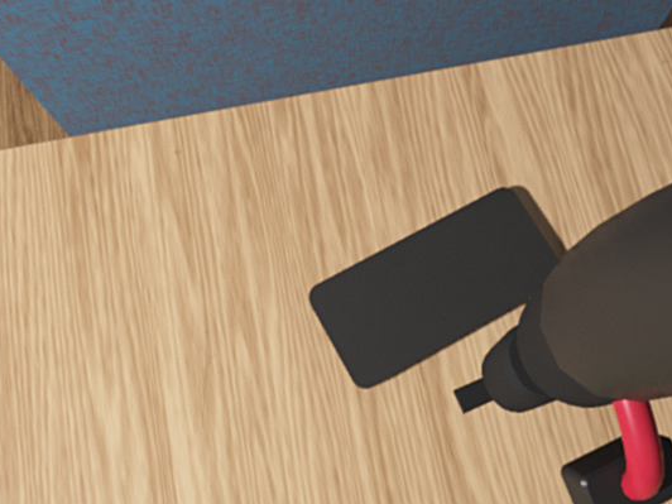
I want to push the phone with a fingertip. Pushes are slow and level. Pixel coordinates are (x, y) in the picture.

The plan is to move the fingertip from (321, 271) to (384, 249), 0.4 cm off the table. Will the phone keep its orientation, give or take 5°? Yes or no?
Yes
